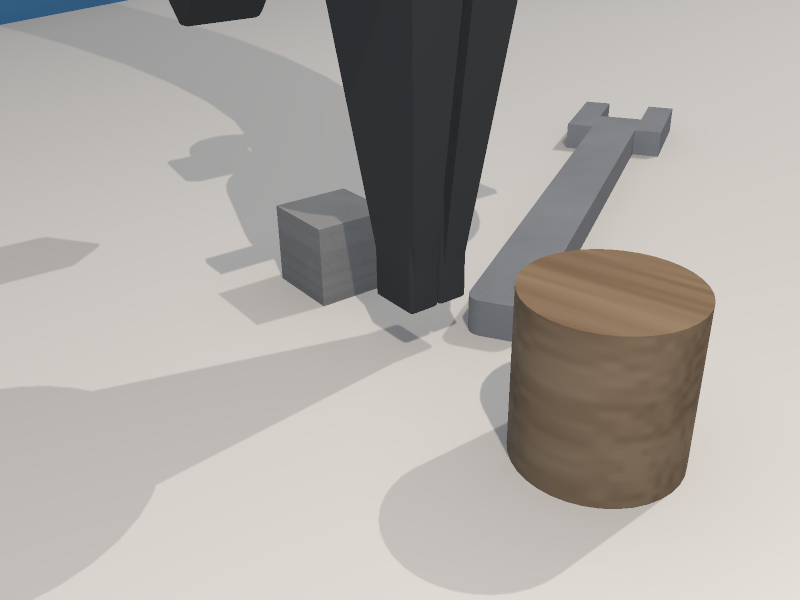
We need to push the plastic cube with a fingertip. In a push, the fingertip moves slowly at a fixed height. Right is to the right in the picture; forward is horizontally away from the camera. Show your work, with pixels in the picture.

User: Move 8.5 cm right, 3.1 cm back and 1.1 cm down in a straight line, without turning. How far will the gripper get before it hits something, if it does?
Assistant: Path of the gripper's tip: (420, 294) to (746, 381)
Height above the table: 1.3 cm to 0.2 cm
After 1.5 cm, a finger hits the wrench at (474, 289).
Answer: About 1.5 cm
